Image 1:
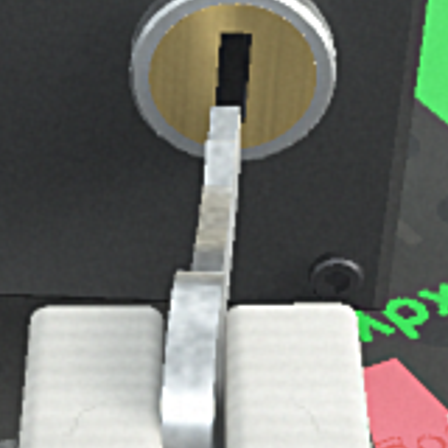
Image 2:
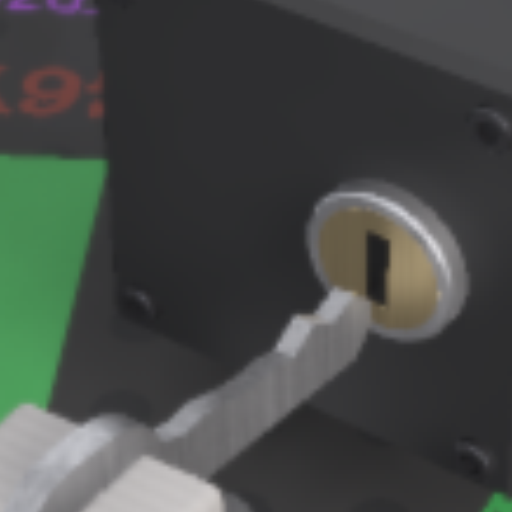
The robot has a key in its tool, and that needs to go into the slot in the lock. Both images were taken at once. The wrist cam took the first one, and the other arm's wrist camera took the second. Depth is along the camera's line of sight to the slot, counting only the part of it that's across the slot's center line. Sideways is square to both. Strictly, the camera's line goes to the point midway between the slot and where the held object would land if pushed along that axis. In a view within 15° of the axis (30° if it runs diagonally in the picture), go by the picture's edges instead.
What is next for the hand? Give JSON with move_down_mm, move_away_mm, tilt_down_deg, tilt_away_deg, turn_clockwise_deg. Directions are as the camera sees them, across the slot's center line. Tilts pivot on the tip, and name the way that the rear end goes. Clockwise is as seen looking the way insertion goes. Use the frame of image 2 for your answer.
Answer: {"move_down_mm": -1.8, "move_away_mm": -3.4, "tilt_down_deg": 5, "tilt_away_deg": -1, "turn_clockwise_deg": 3}
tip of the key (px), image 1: (226, 127)
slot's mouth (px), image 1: (232, 77)
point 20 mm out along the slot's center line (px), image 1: (238, 208)
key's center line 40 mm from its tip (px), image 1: (196, 408)
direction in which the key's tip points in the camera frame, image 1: [0.05, -0.58, 0.81]
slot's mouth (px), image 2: (377, 269)
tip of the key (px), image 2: (363, 307)
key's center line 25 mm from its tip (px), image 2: (201, 434)
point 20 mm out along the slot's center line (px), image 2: (262, 379)
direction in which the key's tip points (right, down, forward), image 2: [0.60, -0.45, 0.66]
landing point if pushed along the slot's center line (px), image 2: (374, 296)
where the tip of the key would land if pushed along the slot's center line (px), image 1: (226, 115)
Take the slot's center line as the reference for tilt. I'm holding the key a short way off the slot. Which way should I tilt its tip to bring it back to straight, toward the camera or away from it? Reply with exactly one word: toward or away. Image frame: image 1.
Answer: toward
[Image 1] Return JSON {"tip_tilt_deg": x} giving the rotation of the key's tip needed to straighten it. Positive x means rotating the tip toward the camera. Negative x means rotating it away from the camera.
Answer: {"tip_tilt_deg": 2.3}
